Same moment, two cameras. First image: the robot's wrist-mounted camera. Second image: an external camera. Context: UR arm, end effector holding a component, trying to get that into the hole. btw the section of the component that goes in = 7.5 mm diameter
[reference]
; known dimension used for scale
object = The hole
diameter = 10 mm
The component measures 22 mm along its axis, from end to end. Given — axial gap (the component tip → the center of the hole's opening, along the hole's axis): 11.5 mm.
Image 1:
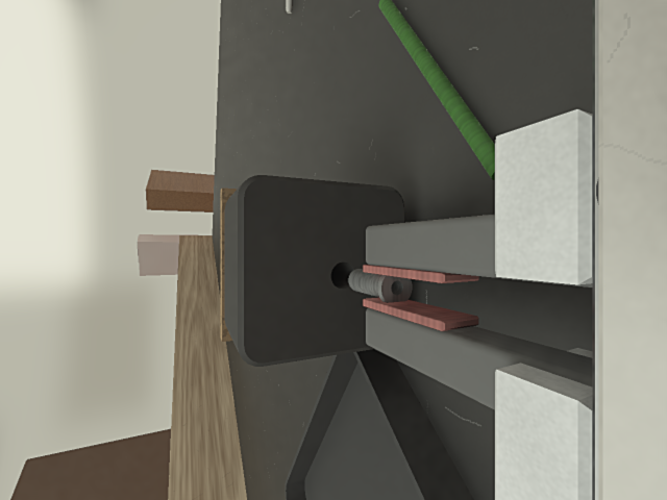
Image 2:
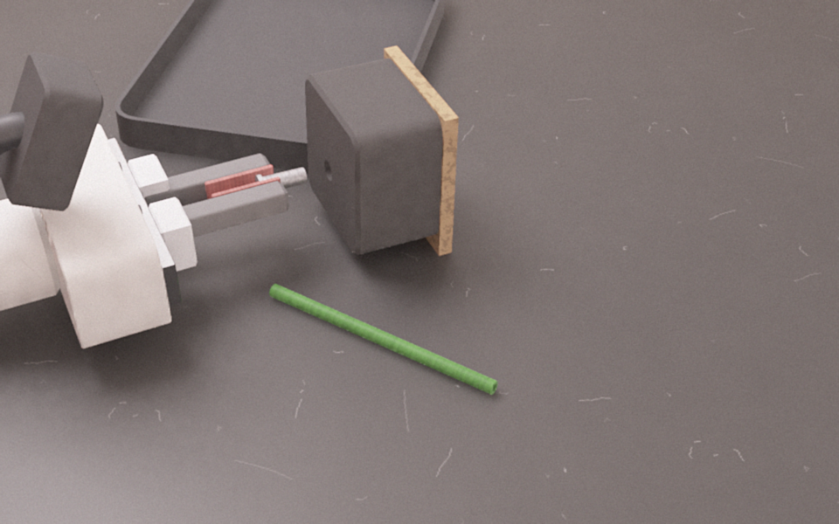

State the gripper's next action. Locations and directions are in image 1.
It's lined up and straight, so guide it straight in.
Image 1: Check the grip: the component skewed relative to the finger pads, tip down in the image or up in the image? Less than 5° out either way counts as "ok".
ok
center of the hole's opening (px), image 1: [343, 275]
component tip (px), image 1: [358, 279]
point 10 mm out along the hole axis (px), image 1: [356, 278]
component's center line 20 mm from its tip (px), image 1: [392, 286]
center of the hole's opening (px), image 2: [328, 170]
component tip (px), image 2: [304, 175]
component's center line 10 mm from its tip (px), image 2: [283, 180]
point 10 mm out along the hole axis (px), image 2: [307, 175]
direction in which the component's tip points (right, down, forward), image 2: [0.91, -0.25, 0.33]
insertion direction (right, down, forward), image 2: [0.91, -0.25, 0.33]
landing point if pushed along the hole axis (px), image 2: [327, 169]
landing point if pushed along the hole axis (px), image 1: [343, 276]
